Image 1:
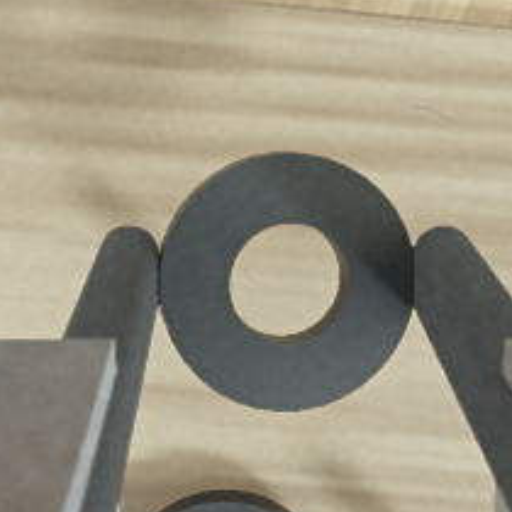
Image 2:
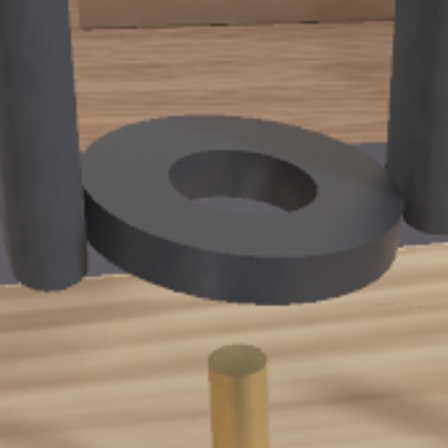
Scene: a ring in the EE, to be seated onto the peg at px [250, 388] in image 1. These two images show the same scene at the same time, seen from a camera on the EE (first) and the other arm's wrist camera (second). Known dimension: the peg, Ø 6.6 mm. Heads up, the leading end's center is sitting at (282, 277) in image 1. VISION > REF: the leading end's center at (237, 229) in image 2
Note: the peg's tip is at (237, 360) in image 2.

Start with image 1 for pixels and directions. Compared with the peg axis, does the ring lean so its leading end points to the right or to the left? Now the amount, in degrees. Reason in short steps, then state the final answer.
Leading end at (282, 277)
10 mm back along its center line: (296, 289)
If it were straight, that would be at (285, 291)
The difference has a component of 10.7 px to the right
At about 7.33 px/mm, that's 10.7 / 7.33 = 1.5 mm
Its back end leans asin(1.5 / 10) = 9° that way, so its leading end points to the left
So: Left, 9 degrees

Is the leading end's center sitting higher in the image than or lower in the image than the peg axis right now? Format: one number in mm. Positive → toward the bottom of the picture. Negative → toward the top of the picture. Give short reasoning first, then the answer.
Leading end at (282, 277), peg at (250, 388)
Gap along the axis ≈ 5.5 mm
Pushed straight on, it lands at (280, 270)
Its miss has a component of 117.2 px toward the top of the picture
Scale that way ≈ 6.45 px/mm
Offset = 117.2 / 6.45 = 18.2 mm
So: -18.2

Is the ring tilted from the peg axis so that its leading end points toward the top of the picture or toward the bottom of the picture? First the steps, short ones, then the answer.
Leading end at (282, 277)
10 mm back along its center line: (296, 289)
If it were straight, that would be at (285, 291)
The difference has a component of 2.1 px toward the top of the picture
At about 7.2 px/mm, that's 2.1 / 7.2 = 0.3 mm
Its back end leans asin(0.3 / 10) = 2° that way, so its leading end points toward the bottom of the picture
So: Down
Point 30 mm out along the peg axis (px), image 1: (254, 456)
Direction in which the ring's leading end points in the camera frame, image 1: [-0.15, -0.10, 0.98]
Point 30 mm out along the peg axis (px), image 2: (226, 99)
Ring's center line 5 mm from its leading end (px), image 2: (242, 188)
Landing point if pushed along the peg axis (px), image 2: (239, 272)
